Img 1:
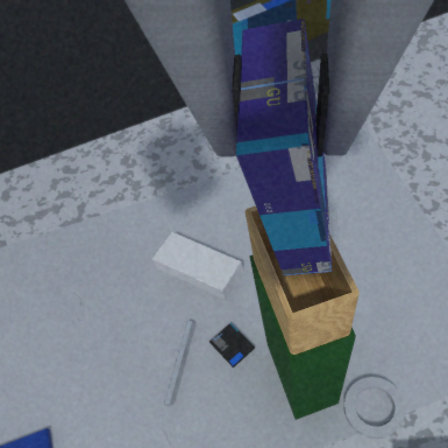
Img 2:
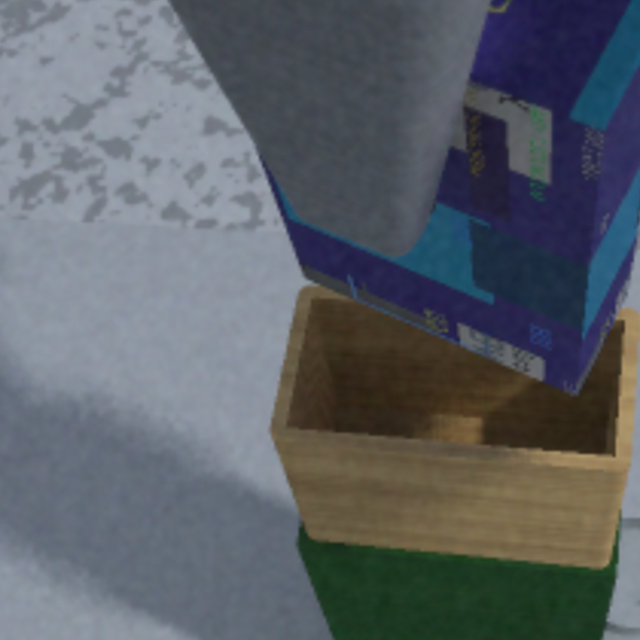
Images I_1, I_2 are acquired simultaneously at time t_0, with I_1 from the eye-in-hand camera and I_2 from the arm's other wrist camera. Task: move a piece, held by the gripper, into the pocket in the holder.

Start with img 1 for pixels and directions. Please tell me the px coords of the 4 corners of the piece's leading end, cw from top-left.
(284, 178), (325, 173), (330, 271), (285, 275)
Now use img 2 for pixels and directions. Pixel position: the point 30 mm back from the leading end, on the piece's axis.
(449, 160)
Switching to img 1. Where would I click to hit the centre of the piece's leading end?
(306, 221)
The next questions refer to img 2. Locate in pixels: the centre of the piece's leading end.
(463, 288)
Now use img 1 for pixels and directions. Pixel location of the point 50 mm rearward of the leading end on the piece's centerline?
(278, 108)
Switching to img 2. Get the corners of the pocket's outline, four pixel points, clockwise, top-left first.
(311, 297), (624, 320), (615, 456), (285, 427)
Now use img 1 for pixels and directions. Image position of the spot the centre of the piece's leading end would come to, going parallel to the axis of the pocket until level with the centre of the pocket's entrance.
(306, 250)
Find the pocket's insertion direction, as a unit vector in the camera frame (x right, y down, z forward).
[0.07, 0.47, 0.88]
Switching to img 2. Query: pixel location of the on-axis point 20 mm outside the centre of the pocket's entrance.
(451, 292)
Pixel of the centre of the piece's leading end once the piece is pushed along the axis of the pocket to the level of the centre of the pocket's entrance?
(467, 359)
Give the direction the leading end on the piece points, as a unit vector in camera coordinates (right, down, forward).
[0.10, 0.29, 0.95]
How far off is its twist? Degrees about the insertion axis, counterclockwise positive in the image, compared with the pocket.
-20
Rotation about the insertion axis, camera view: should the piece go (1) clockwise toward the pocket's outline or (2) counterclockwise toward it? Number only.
2
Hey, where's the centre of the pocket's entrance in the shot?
(456, 373)
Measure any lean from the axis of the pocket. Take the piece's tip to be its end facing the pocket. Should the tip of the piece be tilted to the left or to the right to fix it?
The tip should be tilted to the left.
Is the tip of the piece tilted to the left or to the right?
The tip is tilted to the right.
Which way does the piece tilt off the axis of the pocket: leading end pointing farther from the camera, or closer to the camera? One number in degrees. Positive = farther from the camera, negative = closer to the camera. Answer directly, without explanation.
8
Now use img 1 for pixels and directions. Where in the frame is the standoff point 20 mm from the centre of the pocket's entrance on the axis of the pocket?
(298, 217)
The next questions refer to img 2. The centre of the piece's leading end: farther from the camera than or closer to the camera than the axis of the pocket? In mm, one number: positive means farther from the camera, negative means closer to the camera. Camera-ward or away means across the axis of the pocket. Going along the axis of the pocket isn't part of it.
2
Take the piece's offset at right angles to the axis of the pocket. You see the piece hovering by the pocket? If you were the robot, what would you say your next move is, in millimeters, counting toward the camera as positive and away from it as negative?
+2 mm
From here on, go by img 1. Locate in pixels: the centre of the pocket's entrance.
(298, 249)
